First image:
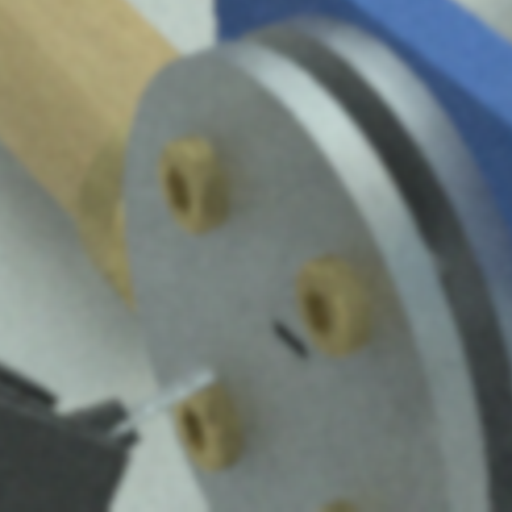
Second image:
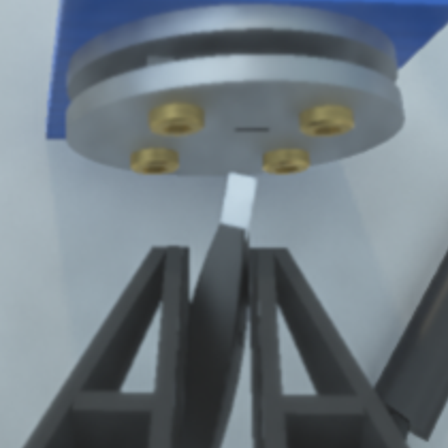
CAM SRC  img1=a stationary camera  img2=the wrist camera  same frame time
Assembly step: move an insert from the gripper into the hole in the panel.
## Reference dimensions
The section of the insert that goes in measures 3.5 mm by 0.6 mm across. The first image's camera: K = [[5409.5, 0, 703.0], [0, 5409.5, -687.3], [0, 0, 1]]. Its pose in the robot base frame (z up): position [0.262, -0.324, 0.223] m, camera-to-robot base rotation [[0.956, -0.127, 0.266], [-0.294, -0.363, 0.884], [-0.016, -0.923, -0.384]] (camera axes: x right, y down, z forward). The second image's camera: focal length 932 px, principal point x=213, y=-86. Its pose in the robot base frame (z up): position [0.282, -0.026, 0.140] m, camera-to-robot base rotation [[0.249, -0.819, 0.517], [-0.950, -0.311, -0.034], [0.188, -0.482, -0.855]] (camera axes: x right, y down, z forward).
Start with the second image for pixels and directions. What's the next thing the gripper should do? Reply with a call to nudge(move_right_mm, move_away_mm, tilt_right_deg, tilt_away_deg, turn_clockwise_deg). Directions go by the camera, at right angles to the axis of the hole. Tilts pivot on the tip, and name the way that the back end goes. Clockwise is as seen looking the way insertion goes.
nudge(1.3, -0.8, 14, -16, 27)

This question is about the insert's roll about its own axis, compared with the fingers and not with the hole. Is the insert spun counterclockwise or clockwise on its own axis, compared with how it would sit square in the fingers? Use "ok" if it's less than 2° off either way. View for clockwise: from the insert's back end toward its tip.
Counterclockwise
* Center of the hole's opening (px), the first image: x=289, y=339
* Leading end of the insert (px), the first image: x=210, y=373
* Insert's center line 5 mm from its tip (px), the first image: x=139, y=413
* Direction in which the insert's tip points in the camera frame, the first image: [0.86, -0.45, 0.23]
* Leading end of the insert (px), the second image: x=243, y=175
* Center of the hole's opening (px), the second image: x=251, y=129
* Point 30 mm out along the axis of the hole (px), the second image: x=271, y=418
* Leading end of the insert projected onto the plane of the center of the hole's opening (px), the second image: x=240, y=132
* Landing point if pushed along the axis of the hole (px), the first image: x=281, y=345
